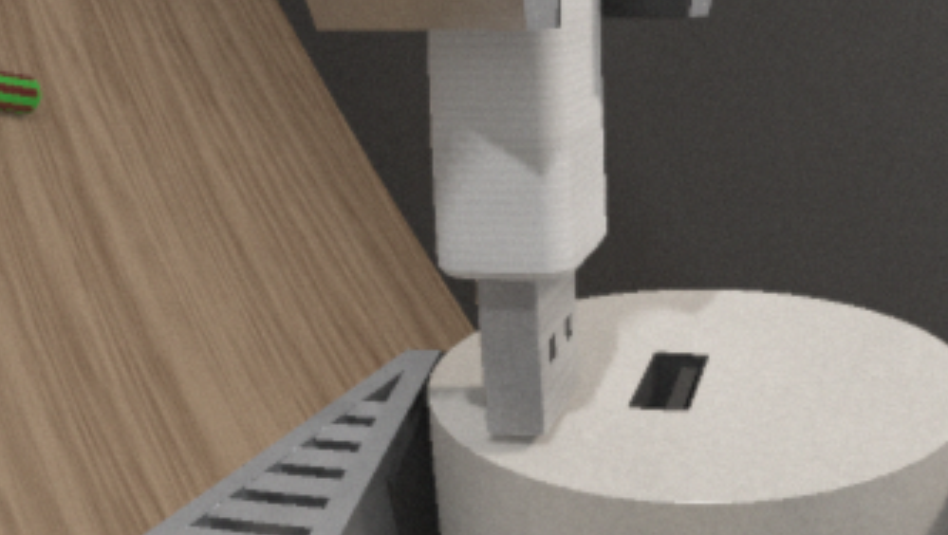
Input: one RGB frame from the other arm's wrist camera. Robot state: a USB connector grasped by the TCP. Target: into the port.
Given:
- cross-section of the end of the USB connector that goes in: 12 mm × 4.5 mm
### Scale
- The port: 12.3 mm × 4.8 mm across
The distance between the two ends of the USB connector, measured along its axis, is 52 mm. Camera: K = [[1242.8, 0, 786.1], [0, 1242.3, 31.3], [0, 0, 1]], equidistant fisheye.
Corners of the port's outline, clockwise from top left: [654, 351], [710, 354], [689, 412], [626, 408]

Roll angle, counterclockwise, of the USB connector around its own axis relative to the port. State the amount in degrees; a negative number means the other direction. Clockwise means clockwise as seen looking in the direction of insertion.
1
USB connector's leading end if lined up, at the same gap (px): [670, 373]

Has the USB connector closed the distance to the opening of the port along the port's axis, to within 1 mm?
Yes
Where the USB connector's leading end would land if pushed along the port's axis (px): [536, 415]
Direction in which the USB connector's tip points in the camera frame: [0.01, 1.00, 0.05]
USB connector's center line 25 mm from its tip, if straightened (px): [525, 82]
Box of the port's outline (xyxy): [626, 351, 710, 412]

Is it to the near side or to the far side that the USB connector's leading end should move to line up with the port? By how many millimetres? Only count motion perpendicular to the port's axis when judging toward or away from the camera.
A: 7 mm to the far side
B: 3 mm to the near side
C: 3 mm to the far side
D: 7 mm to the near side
A
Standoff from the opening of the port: 1 mm

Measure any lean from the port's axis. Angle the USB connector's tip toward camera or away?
away

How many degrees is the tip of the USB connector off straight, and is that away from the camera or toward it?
4°, toward the camera
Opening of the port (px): [670, 380]
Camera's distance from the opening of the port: 10.2 cm
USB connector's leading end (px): [535, 408]
